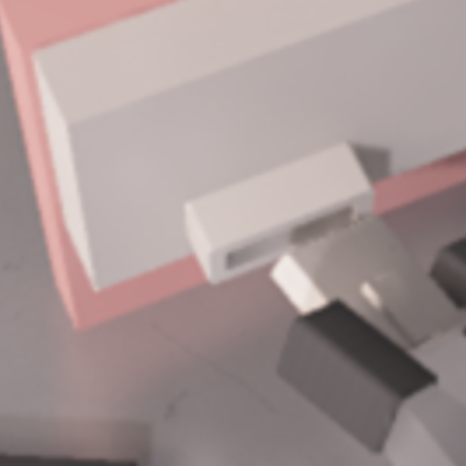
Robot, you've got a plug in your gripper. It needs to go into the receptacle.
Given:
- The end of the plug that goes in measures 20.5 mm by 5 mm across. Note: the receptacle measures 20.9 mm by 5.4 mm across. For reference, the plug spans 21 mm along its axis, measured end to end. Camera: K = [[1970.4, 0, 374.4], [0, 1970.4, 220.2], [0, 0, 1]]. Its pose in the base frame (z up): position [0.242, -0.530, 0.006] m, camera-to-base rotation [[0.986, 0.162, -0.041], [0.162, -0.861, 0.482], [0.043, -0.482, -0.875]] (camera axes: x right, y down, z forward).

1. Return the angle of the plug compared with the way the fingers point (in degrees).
15°
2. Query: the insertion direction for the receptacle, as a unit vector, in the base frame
[-0.57, 0.82, 0.00]
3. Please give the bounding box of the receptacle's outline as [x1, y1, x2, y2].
[225, 202, 358, 271]
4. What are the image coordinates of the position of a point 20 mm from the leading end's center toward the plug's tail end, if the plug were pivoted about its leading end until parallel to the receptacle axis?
(383, 358)
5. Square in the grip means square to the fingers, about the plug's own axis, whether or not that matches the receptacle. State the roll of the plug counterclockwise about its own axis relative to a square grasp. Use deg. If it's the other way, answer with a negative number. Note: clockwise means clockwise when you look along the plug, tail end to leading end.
0
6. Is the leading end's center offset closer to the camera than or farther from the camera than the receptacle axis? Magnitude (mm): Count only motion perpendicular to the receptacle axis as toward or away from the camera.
farther, 1 mm
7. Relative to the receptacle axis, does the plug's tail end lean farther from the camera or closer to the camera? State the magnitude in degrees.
farther, 9°
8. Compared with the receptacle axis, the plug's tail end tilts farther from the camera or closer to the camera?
farther
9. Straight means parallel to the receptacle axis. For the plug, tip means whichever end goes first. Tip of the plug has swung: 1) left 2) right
1
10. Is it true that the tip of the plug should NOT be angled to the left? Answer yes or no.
yes
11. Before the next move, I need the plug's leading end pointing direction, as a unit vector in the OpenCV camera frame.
[-0.63, -0.74, 0.26]
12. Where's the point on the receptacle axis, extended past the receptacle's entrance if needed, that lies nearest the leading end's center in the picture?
(300, 252)
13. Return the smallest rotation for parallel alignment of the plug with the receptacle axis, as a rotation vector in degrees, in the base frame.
[-5, -3, -14]
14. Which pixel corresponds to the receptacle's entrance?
(292, 236)
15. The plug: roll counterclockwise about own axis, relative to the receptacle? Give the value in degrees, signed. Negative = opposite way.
-29
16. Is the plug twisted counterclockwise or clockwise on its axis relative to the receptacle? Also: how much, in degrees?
clockwise, 29°
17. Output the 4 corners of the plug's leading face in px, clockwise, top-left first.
(285, 252), (377, 212), (361, 233), (269, 274)
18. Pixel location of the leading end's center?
(324, 242)
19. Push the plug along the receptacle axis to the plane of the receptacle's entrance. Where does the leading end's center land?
(316, 227)
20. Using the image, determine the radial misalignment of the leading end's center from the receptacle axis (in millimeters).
4 mm
